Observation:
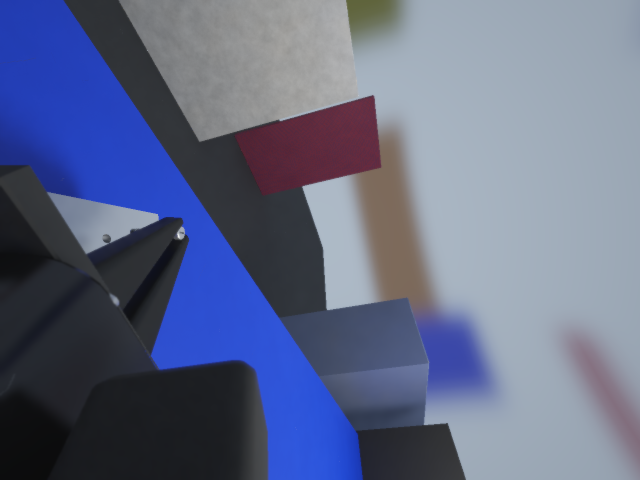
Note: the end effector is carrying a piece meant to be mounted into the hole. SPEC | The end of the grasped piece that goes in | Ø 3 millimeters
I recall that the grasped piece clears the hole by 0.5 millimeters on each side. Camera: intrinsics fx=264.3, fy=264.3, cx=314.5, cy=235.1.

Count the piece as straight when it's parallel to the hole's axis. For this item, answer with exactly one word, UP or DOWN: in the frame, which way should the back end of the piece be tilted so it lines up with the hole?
UP

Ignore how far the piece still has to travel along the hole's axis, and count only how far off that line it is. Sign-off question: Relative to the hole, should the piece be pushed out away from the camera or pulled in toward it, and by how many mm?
In toward the camera, 0.8 mm

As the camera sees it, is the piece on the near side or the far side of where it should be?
the far side

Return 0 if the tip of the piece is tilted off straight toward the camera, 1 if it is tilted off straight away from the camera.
0
